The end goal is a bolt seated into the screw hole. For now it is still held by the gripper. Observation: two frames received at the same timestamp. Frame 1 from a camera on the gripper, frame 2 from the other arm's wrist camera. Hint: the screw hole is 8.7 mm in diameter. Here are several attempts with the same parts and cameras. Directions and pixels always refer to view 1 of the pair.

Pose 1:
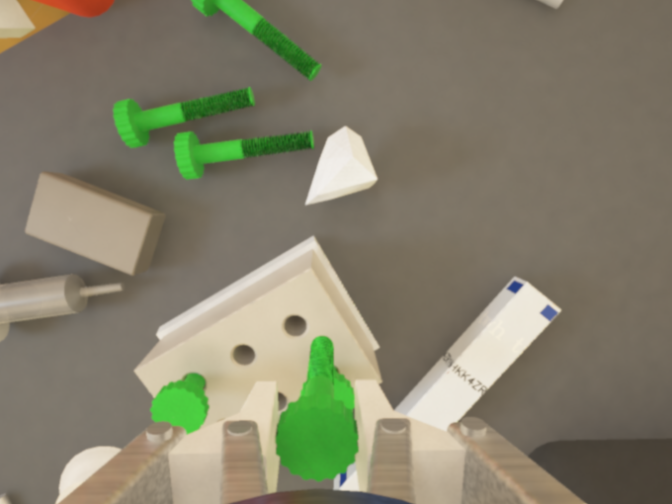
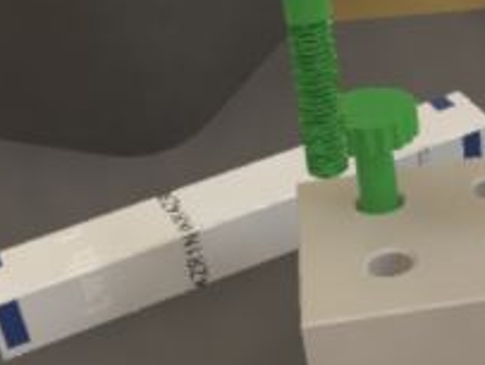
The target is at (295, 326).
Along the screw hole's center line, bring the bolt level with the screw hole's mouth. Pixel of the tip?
(322, 326)

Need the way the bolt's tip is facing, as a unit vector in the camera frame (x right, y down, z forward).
[0.03, -0.26, 0.97]

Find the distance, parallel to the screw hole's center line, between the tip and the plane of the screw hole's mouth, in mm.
18 mm

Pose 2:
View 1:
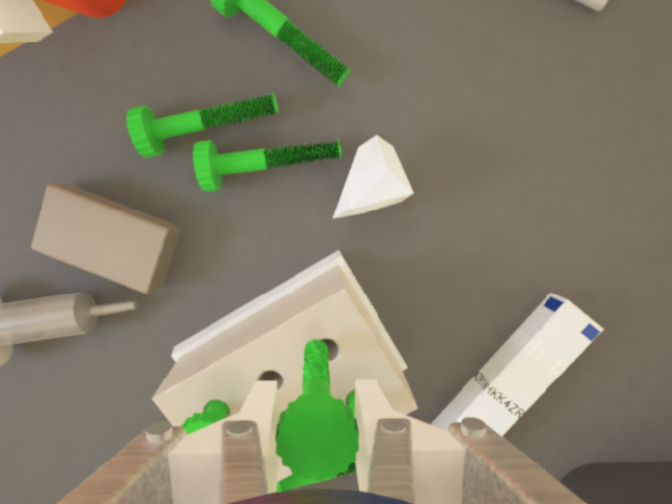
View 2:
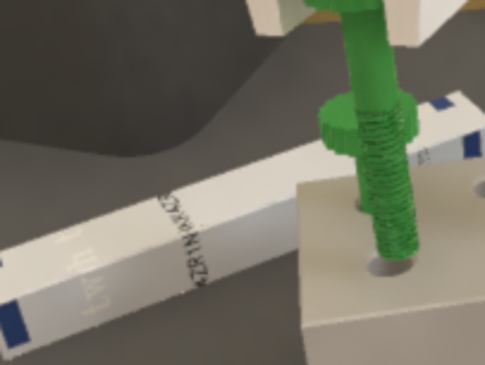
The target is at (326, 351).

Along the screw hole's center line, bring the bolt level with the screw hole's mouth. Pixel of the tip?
(315, 343)

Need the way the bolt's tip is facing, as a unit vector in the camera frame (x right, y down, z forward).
[-0.01, -0.23, 0.97]

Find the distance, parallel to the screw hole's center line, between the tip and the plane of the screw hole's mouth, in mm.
5 mm

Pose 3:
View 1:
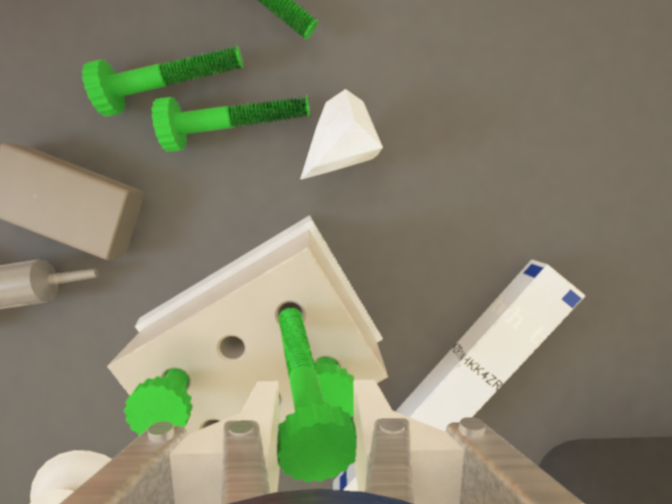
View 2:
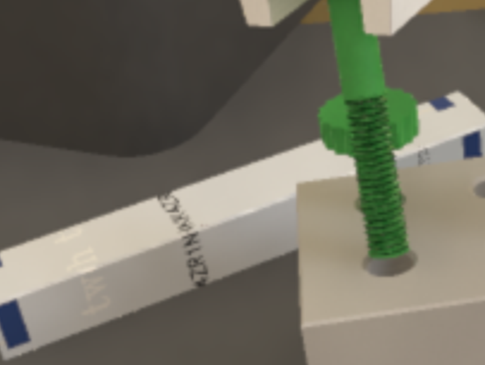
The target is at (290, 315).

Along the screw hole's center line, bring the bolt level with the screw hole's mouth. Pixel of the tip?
(290, 315)

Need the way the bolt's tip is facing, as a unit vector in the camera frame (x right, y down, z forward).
[-0.17, -0.48, 0.86]

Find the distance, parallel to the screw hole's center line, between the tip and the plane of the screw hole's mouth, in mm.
2 mm

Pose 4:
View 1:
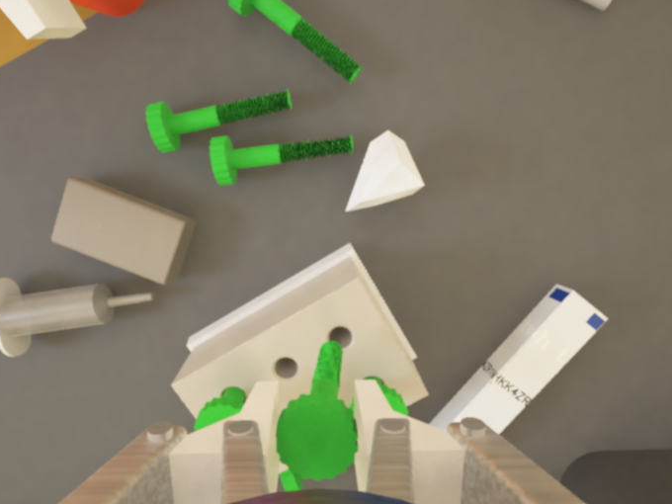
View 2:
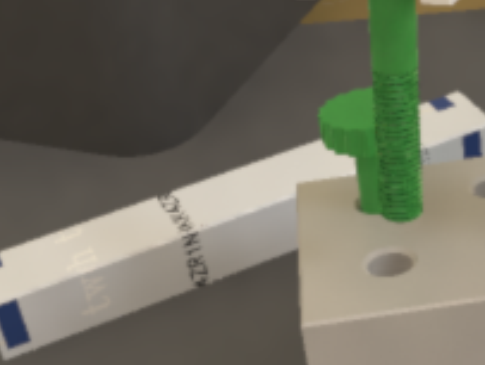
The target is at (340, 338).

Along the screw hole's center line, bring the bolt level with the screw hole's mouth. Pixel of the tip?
(330, 338)

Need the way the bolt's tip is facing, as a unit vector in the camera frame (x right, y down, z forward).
[0.09, -0.22, 0.97]

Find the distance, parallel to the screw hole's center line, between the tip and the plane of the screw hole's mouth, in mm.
11 mm
